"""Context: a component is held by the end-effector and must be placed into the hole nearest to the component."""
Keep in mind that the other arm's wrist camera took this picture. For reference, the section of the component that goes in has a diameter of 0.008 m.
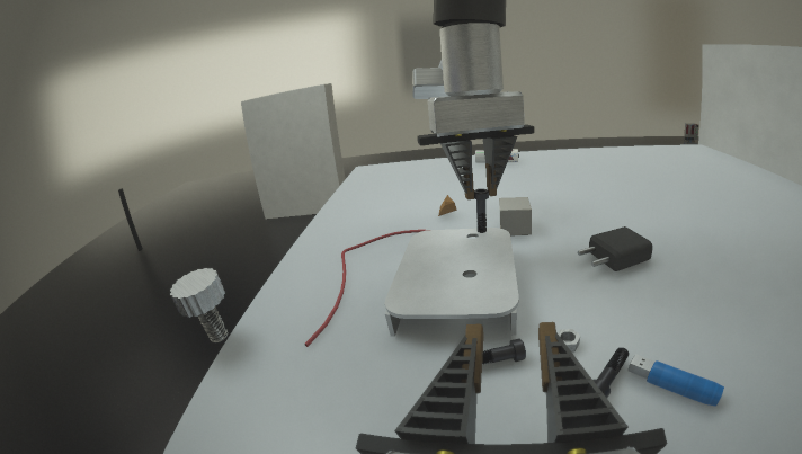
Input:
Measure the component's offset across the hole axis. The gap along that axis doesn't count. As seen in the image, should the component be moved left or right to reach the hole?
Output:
Left
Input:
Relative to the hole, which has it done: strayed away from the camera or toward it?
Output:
away
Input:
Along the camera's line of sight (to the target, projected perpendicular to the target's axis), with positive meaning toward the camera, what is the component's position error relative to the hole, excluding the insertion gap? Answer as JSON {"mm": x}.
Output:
{"mm": -7.4}
